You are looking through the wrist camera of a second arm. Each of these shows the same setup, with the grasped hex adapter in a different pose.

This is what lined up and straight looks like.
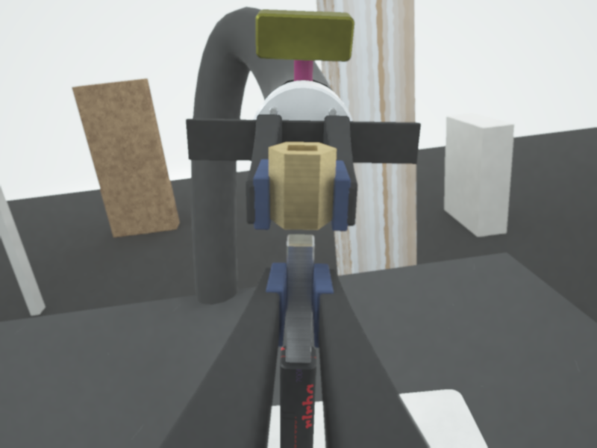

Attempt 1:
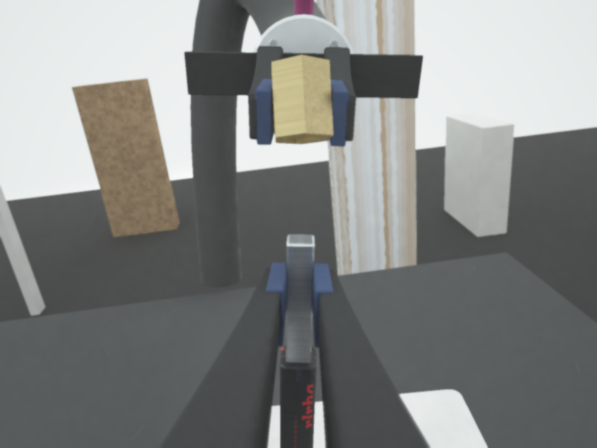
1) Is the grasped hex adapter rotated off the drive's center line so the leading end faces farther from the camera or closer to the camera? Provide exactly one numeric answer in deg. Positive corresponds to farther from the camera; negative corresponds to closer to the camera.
-20
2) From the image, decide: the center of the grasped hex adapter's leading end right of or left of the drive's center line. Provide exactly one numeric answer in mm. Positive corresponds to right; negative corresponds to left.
0.2
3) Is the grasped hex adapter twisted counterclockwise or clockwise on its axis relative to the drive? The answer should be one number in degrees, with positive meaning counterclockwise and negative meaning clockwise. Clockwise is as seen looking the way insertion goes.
-25
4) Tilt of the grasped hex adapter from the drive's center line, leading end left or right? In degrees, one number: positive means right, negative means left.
4
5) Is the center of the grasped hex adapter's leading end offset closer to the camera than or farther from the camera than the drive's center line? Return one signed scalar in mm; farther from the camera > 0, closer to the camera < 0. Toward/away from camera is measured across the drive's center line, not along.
8.5
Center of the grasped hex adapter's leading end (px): [303, 139]
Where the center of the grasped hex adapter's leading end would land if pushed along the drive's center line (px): [301, 229]

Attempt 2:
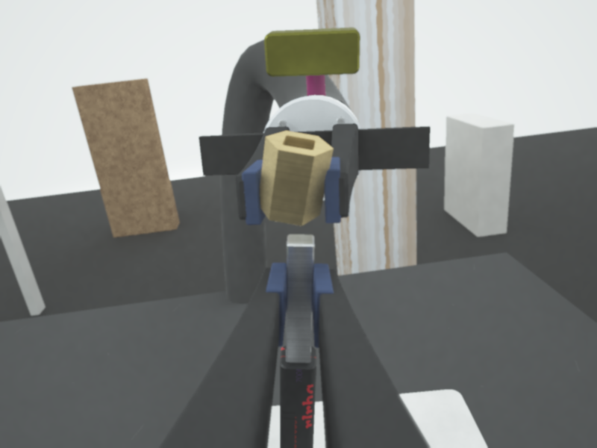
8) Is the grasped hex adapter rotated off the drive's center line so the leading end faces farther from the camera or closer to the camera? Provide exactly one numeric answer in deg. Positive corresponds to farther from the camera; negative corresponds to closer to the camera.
9
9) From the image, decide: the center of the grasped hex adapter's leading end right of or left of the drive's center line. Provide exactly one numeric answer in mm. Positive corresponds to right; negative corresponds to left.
-4.3
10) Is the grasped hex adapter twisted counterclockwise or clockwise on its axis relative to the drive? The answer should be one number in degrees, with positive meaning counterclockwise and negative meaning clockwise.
-4
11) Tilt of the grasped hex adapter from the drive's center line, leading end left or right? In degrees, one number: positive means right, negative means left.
-7
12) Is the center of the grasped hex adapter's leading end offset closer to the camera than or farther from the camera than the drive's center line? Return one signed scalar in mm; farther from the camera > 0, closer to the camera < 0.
2.6
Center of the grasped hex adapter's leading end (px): [288, 210]
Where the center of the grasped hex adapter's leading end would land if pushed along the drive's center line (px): [288, 236]

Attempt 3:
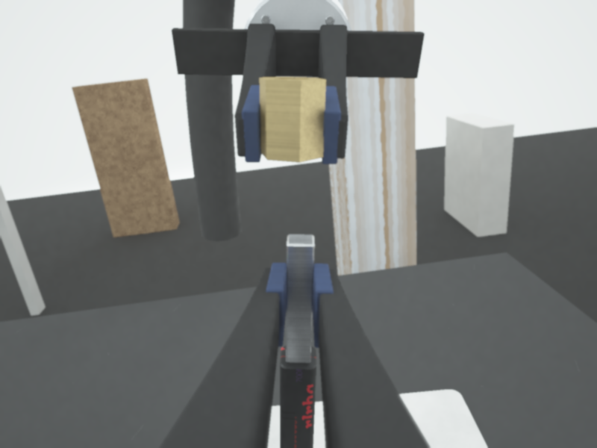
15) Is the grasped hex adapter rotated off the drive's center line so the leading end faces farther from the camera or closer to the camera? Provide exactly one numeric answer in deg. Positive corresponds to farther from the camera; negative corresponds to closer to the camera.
0
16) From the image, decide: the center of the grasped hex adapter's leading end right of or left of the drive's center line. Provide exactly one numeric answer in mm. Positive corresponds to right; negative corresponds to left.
-3.7
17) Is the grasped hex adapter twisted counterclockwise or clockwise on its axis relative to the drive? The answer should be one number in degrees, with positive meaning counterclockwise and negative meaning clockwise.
-15
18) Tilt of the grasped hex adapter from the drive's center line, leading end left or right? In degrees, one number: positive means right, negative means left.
0
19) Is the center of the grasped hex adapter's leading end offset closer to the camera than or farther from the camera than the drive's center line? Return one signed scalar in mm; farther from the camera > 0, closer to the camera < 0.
5.2
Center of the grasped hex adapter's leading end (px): [291, 155]
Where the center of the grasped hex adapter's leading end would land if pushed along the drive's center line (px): [290, 233]

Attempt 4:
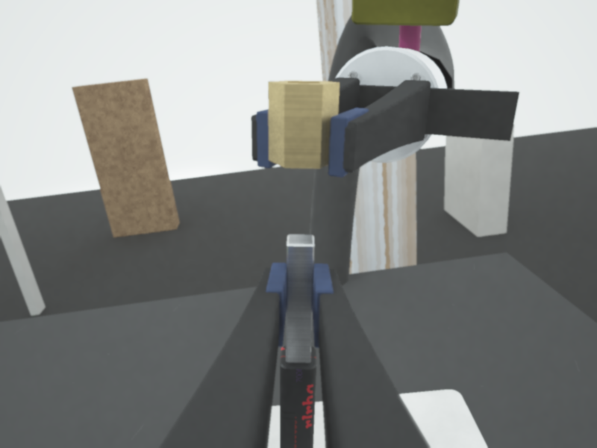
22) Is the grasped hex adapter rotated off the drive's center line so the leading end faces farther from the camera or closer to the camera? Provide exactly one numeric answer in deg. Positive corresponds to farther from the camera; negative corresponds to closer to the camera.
0
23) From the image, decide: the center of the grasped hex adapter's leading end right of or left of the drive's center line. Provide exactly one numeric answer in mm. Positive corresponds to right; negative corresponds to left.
0.0
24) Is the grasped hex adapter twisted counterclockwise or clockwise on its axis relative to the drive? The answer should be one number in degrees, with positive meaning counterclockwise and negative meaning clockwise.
0
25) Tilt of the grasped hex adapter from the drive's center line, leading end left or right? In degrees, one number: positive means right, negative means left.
0
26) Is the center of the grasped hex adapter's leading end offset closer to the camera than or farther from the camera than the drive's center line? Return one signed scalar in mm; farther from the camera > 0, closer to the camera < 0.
0.1
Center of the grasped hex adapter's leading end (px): [302, 161]
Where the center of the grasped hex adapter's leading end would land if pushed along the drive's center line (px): [300, 238]

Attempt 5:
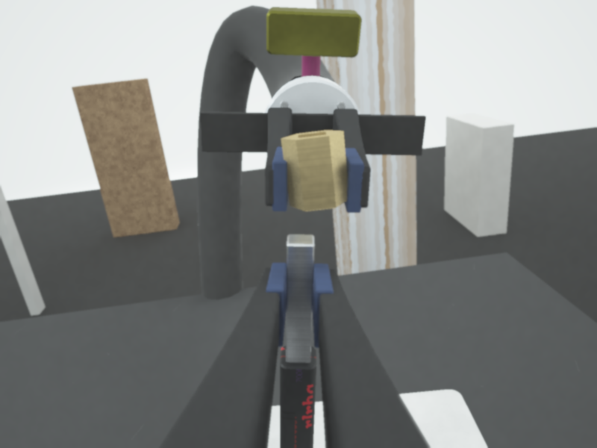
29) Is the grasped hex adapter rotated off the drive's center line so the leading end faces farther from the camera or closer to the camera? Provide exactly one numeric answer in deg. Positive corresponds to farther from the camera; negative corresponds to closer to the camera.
-3
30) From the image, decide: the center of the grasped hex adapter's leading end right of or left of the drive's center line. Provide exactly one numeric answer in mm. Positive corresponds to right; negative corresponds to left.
6.4
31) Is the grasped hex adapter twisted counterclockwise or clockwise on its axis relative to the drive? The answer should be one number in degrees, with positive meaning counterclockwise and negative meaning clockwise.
0
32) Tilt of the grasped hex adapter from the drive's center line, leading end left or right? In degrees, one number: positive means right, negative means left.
8
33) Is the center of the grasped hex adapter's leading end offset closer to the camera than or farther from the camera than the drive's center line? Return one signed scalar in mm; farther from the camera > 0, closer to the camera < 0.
11.6
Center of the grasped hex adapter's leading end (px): [319, 202]
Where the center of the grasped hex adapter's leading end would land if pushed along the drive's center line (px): [318, 227]

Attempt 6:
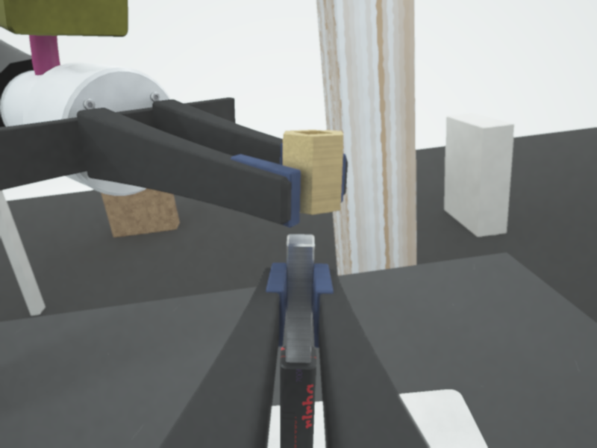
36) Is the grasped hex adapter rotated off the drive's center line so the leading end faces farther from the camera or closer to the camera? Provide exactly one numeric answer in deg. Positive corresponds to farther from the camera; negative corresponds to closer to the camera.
-3
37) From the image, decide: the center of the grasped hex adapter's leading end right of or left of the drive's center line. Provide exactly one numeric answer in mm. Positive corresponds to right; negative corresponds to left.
3.5
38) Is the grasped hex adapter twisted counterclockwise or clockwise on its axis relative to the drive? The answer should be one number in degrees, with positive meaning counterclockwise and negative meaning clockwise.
29
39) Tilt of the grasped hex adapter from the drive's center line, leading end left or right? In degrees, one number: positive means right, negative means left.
0
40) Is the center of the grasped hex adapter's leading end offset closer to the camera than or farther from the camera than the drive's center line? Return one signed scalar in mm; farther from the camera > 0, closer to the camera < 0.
1.4
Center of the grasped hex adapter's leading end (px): [311, 205]
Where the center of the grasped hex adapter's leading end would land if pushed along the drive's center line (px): [310, 237]
